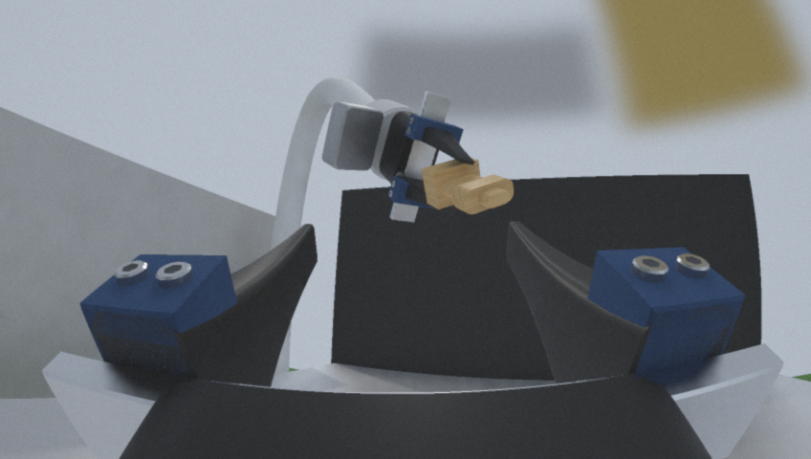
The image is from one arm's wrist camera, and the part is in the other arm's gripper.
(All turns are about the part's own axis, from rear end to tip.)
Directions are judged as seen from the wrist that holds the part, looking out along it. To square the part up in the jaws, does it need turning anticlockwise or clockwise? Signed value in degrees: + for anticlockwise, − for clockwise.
+25
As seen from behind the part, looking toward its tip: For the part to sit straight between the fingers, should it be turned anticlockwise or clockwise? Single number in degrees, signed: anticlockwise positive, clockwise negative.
+25
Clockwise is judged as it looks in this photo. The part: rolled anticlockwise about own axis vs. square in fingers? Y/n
yes
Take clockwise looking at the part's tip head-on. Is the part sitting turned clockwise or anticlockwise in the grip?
anticlockwise
